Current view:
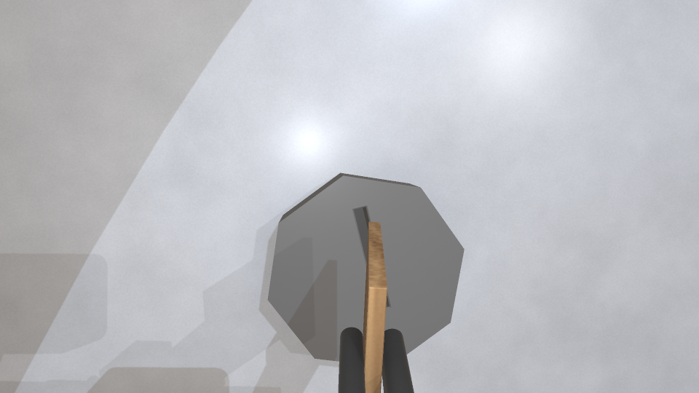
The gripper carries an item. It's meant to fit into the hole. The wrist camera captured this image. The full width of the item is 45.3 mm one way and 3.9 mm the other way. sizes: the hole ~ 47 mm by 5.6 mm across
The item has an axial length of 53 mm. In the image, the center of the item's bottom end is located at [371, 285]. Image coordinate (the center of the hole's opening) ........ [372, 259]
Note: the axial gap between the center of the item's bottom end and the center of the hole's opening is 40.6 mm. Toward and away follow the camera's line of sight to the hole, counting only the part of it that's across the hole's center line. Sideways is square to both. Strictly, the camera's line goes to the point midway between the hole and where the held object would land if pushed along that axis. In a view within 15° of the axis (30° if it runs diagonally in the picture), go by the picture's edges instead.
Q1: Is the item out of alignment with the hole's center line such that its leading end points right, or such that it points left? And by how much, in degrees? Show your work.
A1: Leading end at [371, 285]
50 mm back along its center line: [372, 374]
If it were straight, that would be at [398, 355]
The difference has a component of 32.1 px left
At about 4.39 px/mm, that's 32.1 / 4.39 = 7.3 mm
Its tail end leans asin(7.3 / 50) = 8° that way, so its leading end points right
Final answer: 8° right

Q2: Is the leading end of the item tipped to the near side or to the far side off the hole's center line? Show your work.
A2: Leading end at [371, 285]
50 mm back along its center line: [372, 374]
If it were straight, that would be at [398, 355]
The difference has a component of 8.3 px to the far side
At about 4.11 px/mm, that's 8.3 / 4.11 = 2.0 mm
Its tail end leans asin(2.0 / 50) = 2° that way, so its leading end points to the near side
Final answer: near side

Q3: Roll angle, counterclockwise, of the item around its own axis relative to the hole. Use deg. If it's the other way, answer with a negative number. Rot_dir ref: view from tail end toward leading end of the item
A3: -16

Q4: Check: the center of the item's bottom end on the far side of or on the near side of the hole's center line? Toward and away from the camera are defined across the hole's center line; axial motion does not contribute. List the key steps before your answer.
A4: Leading end at [371, 285], hole at [372, 259]
Gap along the axis ≈ 40.6 mm
Pushed straight in, it lands at [359, 255]
Its miss has a component of 8.4 px to the near side
Scale that way ≈ 2.19 px/mm
Offset = 8.4 / 2.19 = 3.8 mm
Final answer: near side
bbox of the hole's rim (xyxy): [353, 206, 389, 310]
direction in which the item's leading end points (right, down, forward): [0.04, -0.20, 0.98]
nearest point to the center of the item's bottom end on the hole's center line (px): [387, 289]
